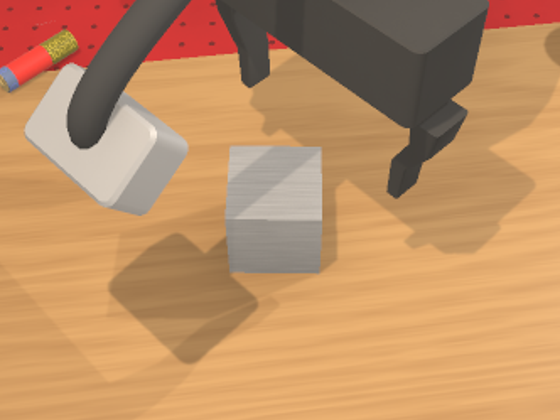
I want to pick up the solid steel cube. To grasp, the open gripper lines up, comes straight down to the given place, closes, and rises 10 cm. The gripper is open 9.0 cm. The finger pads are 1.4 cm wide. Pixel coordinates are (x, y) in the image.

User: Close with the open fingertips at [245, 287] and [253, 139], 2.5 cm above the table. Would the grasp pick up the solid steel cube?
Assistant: Yes.
